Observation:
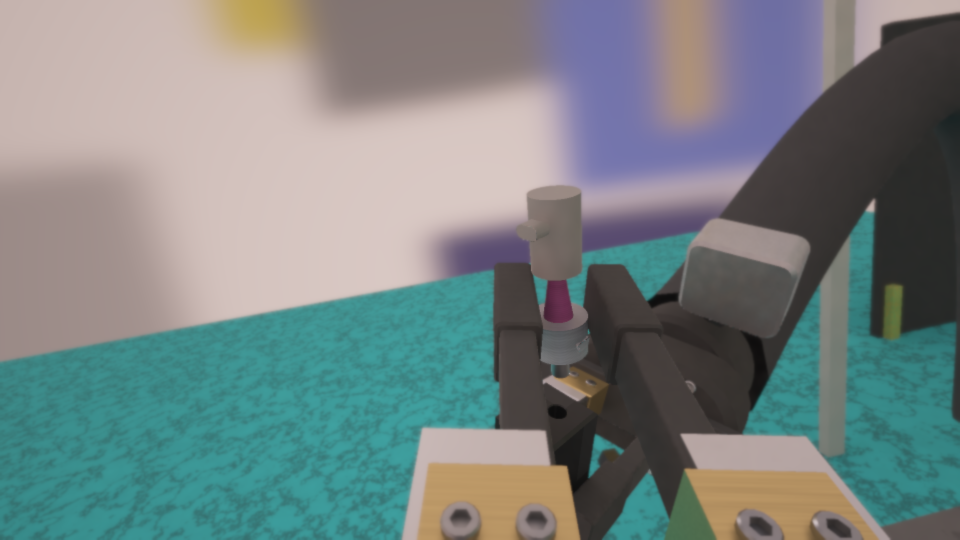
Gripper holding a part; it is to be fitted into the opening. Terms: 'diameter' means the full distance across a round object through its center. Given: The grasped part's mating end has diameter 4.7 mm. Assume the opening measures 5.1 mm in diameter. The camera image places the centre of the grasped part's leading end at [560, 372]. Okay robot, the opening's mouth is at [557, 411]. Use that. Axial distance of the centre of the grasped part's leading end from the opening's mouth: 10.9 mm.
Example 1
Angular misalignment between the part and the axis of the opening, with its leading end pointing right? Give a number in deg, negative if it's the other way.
6
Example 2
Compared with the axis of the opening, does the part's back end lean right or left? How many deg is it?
6 degrees left
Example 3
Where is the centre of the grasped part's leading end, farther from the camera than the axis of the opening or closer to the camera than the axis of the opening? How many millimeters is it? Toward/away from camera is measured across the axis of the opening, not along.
2 mm farther
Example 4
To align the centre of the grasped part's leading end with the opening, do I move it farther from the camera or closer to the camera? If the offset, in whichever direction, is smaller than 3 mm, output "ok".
ok
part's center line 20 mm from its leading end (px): [557, 304]
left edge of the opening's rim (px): [547, 409]
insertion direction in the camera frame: [-0.01, 0.91, 0.41]
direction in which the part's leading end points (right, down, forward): [0.11, 0.91, 0.41]
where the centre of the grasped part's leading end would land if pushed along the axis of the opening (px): [557, 406]
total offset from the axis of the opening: 2 mm
